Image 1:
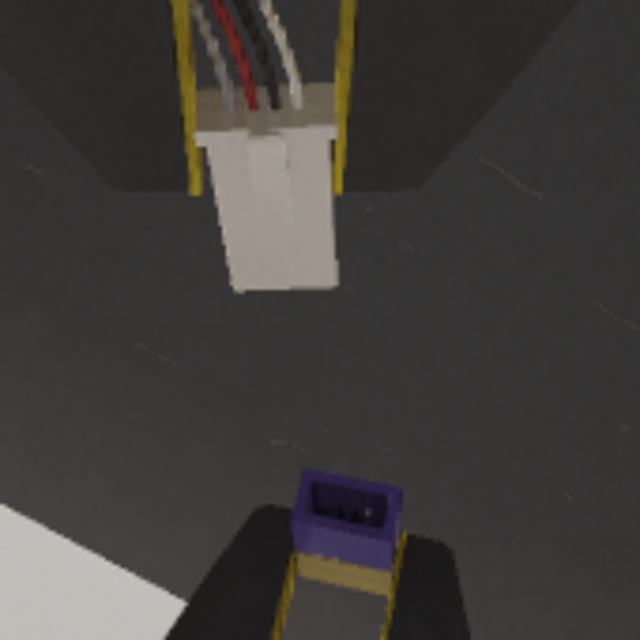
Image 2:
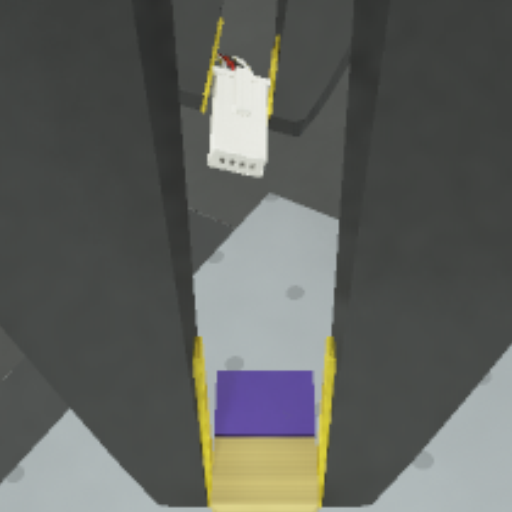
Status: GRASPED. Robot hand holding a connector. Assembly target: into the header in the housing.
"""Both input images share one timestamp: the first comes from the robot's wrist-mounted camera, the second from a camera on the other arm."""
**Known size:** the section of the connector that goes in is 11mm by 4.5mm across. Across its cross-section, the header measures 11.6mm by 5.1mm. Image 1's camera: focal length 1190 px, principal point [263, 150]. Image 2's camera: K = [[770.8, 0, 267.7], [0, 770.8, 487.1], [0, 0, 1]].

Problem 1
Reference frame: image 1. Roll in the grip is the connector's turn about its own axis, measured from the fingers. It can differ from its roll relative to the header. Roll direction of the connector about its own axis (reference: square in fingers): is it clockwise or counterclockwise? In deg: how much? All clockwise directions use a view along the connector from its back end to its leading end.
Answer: 0 degrees

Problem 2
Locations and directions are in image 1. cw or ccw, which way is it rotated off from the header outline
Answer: ccw

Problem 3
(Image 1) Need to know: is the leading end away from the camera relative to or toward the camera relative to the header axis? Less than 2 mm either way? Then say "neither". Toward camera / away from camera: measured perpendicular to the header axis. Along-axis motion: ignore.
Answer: Away
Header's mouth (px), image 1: [346, 504]
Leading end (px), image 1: [284, 272]
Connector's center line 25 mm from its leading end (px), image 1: [266, 123]
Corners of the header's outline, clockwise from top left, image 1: [311, 479], [390, 495], [383, 529], [303, 512]
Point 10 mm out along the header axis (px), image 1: [345, 476]
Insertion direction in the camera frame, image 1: [0.08, 0.62, 0.78]
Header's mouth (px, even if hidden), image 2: [265, 387]
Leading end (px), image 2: [237, 163]
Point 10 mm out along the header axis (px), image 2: [265, 339]
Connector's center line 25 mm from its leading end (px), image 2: [239, 90]
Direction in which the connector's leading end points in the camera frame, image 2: [0.00, 0.85, -0.53]
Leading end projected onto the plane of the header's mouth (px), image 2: [229, 393]
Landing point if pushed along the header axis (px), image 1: [310, 486]

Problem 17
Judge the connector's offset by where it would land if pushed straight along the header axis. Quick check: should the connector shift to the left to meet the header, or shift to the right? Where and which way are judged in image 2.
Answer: It should shift to the right.

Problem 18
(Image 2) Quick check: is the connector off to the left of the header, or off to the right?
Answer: It's off to the left.
